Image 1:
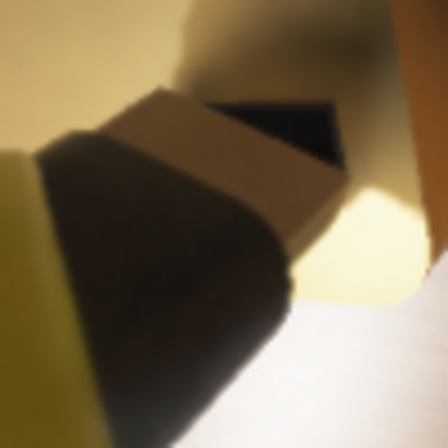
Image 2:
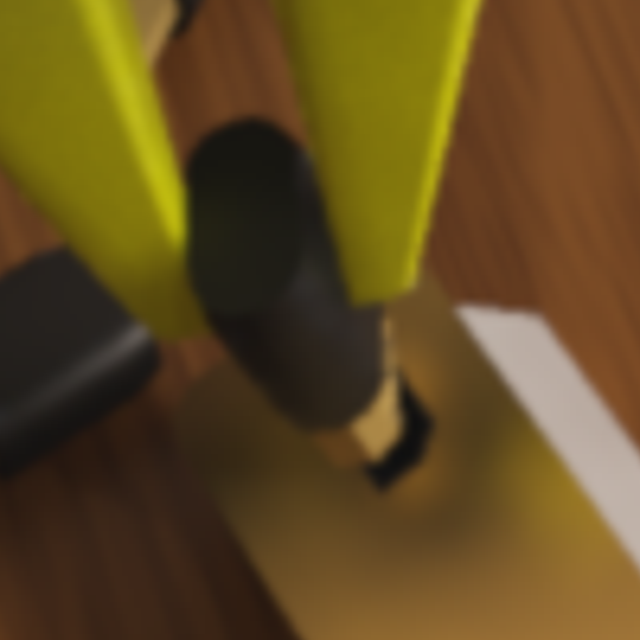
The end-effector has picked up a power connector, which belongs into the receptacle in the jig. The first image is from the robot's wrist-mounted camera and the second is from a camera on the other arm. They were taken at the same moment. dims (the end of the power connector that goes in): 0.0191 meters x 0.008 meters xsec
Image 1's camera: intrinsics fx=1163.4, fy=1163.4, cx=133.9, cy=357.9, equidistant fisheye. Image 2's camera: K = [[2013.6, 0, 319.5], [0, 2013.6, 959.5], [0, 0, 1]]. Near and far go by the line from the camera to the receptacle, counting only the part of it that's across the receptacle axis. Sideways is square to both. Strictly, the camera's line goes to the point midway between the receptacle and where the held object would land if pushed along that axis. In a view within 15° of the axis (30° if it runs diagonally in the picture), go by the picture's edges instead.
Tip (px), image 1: (245, 166)
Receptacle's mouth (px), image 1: (235, 156)
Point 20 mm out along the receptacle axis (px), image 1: (111, 257)
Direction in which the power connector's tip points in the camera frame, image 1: [0.54, -0.51, 0.67]
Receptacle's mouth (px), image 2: (370, 403)
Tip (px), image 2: (363, 386)
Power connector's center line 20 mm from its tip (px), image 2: (308, 309)
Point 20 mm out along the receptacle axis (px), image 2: (316, 327)
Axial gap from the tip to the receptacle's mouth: 1 mm
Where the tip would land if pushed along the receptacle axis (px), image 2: (366, 391)
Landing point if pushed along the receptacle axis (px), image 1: (251, 160)
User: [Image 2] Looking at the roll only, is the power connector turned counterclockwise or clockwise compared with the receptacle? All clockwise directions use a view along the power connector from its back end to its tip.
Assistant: Clockwise
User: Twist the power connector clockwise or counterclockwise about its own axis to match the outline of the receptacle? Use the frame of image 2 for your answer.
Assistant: Counterclockwise
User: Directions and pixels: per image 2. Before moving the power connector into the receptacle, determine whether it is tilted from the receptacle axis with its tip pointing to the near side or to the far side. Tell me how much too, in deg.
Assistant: 0.0°
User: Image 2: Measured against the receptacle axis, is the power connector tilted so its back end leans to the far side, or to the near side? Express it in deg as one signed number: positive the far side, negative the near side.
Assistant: 0.0
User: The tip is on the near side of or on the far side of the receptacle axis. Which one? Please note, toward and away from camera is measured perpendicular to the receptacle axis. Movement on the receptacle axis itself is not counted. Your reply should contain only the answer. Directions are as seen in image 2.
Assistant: Far side
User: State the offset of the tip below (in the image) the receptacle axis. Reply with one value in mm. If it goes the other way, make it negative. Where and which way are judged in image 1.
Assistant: 1
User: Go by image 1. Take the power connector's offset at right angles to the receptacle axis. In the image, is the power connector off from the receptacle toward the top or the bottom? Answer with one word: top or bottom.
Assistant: bottom
